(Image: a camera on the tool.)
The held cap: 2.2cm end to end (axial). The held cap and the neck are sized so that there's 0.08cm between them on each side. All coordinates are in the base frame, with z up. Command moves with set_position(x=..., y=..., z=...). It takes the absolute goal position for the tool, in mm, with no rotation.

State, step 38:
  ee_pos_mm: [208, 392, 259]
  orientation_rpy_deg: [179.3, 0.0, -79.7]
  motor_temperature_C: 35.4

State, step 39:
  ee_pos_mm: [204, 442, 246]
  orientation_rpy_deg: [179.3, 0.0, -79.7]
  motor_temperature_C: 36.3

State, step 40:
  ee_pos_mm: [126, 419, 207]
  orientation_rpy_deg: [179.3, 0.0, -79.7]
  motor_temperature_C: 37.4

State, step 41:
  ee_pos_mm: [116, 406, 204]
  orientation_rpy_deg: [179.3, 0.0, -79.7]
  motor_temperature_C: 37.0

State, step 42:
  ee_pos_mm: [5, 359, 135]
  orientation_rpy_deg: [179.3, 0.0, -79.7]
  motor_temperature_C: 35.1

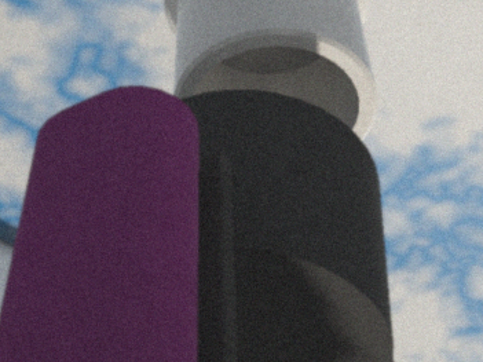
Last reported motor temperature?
35.1 C
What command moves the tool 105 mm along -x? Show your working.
Now at [5, 359, 135]
Move by [-105, 0, 0]
x: 5 - 105 = -100
y: 359 + 0 = 359
z: 135 + 0 = 135
=> set_position(x=-100, y=359, z=135)
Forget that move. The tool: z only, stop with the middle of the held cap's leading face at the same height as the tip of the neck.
set_position(x=5, y=359, z=125)
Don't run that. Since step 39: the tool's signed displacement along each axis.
[-199, -83, -111]
